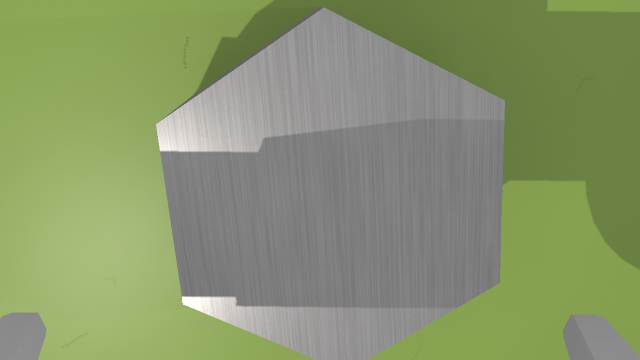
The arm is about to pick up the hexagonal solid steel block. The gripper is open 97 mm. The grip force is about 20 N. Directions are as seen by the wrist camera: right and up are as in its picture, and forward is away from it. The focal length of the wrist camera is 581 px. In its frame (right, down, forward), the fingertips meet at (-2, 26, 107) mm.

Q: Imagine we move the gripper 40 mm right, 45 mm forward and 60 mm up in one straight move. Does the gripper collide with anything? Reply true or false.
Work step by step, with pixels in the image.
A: Path of the gripper's tip: (307, 321) to (462, 53)
Height above the table: 57 mm to -3 mm
After 40 mm, a finger hits the hexagonal solid steel block at (171, 161).
Answer: true

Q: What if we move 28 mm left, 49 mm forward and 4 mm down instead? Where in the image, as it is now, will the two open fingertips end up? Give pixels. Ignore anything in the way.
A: (26, 289) and (387, 291)

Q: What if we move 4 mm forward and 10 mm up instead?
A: (51, 264) and (558, 267)
